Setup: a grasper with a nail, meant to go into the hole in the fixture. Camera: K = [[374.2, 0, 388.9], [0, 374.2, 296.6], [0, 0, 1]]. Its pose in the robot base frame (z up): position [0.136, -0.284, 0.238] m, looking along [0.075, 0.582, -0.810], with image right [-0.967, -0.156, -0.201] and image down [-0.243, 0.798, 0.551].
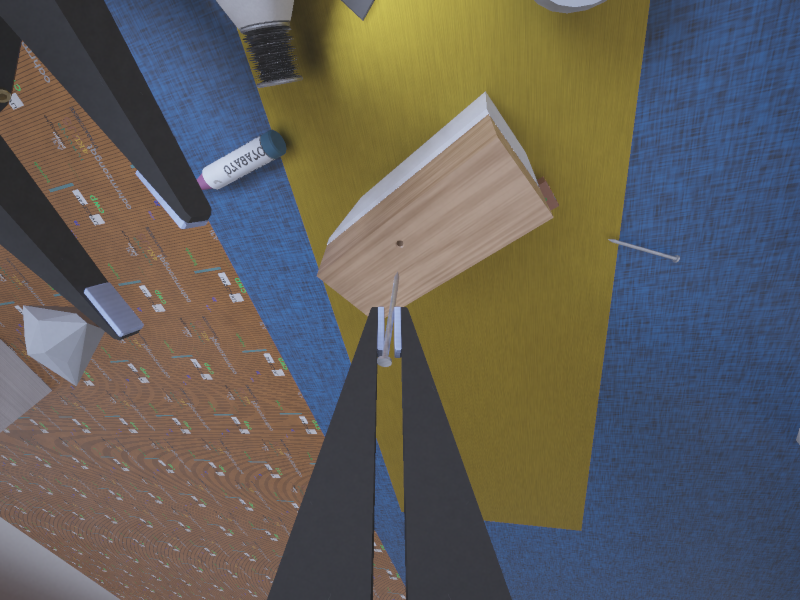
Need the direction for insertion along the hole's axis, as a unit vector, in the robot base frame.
[0.15, -0.12, -0.98]

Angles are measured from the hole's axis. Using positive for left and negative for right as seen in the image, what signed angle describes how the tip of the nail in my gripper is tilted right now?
-2°

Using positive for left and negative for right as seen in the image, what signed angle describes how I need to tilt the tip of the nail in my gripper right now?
2°

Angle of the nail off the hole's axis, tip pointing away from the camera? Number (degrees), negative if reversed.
-4

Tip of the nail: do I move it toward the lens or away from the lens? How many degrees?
Away from the lens, 4°

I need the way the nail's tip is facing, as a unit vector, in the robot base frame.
[0.11, -0.19, -0.98]

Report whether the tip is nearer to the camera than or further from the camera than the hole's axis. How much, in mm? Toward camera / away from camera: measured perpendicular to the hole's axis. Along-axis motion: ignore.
Further, 2 mm

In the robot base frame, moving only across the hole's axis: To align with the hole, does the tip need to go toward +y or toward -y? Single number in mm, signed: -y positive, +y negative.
2

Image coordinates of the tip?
(397,271)

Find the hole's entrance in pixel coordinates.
(399,244)

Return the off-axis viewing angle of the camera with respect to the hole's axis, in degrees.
35 deg

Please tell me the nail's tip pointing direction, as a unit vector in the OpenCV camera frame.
[0.11, -0.72, 0.69]

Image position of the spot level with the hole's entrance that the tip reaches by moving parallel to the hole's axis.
(399,247)

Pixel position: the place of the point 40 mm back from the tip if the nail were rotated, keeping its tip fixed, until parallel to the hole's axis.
(391,348)

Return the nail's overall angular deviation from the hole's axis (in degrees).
4 deg
